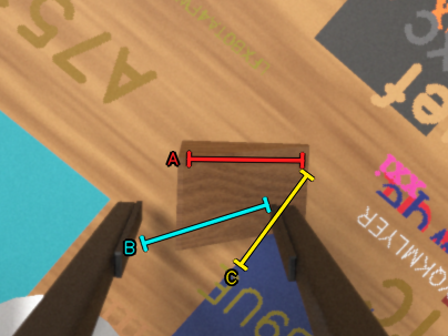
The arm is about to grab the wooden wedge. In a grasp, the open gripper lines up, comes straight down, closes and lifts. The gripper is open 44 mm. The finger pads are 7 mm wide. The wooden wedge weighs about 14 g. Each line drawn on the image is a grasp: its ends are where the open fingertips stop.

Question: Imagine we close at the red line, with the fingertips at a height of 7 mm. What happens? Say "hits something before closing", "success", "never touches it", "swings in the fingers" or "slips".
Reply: hits something before closing
